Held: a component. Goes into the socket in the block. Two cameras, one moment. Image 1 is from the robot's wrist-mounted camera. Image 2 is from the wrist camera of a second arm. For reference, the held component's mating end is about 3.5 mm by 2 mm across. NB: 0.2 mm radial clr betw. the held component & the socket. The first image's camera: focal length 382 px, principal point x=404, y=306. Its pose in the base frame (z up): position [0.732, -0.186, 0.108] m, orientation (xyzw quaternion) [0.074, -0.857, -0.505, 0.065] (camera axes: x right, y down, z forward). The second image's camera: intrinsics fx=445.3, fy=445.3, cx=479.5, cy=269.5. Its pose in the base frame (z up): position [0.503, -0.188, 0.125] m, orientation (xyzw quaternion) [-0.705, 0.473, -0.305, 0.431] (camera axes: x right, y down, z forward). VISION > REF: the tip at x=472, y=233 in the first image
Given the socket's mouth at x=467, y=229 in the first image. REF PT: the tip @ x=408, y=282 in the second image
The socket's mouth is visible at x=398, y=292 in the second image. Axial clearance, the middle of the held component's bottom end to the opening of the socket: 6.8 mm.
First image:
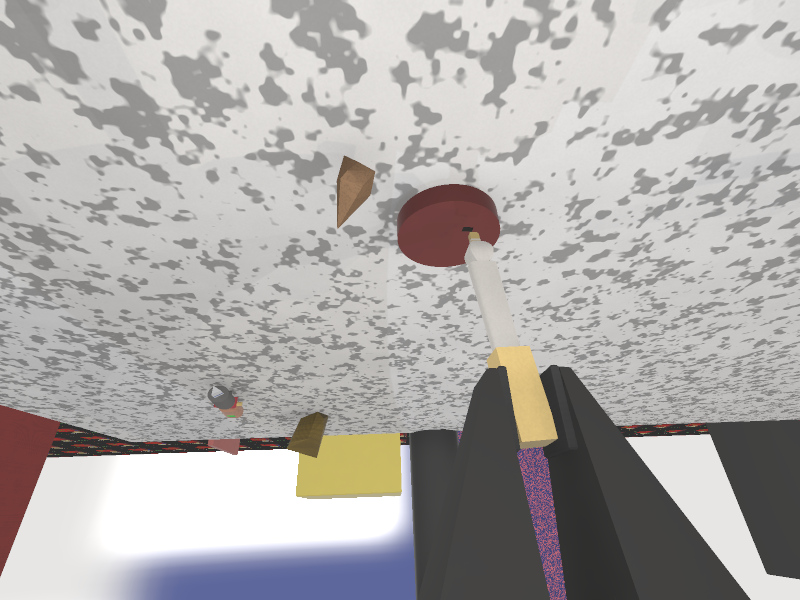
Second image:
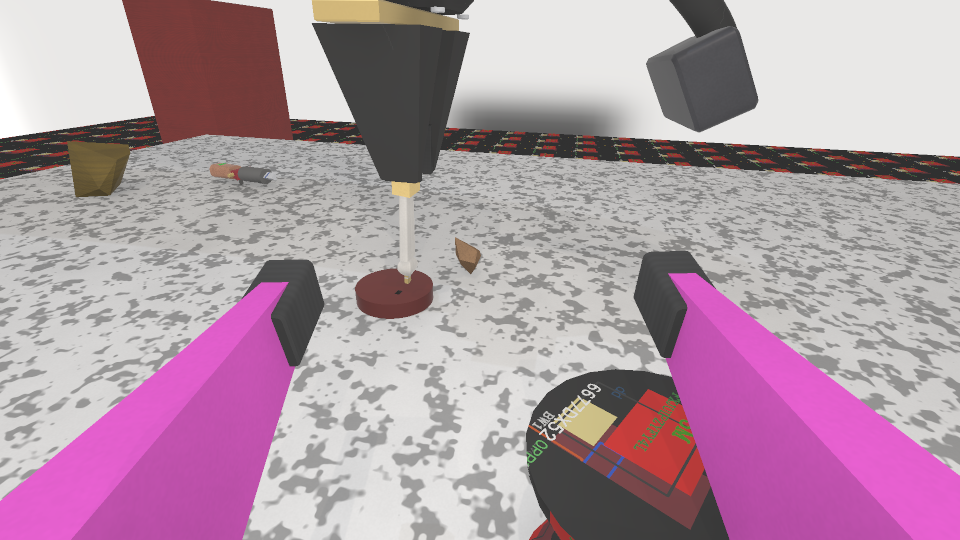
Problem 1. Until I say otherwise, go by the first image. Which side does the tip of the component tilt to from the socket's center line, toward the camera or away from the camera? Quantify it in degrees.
Away, 2°

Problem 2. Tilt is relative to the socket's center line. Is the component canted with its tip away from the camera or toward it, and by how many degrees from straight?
Tip away from the camera, 2°

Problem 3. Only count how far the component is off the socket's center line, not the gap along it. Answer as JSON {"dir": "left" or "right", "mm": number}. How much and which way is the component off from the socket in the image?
{"dir": "right", "mm": 2}

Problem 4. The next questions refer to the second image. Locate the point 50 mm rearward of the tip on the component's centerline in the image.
x=406, y=191

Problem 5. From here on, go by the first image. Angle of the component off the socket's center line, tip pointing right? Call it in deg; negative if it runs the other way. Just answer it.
-5

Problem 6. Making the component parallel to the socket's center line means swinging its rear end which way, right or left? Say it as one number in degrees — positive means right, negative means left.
-5

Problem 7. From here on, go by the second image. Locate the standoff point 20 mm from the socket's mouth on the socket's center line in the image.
x=396, y=258

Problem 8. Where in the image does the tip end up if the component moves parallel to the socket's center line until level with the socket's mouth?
x=408, y=293

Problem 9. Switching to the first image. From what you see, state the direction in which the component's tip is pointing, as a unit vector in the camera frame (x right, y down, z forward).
[-0.12, -0.84, 0.53]

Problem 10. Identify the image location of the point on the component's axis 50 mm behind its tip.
x=507, y=353

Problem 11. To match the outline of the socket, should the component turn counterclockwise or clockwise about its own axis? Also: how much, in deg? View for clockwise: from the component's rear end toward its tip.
Can't tell exactly from this view: somewhere between 30° clockwise and 5° counterclockwise. A closer look or another angle would help.

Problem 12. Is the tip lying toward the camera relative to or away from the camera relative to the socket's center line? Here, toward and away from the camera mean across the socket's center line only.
Toward

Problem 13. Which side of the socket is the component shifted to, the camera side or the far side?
The camera side, 5 mm.

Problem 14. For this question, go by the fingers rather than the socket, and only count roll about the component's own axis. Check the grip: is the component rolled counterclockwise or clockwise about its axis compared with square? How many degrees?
Unclear from this view: somewhere between 13° clockwise and 22° counterclockwise. I'd look again from closer, or from another side.

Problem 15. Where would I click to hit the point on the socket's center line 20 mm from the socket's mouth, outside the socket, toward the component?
x=473, y=271

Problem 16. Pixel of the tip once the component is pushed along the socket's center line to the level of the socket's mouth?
x=470, y=219

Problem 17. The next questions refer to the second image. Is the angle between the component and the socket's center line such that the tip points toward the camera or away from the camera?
Away

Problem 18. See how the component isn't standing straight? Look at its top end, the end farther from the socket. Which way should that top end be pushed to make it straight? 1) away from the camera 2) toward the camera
1
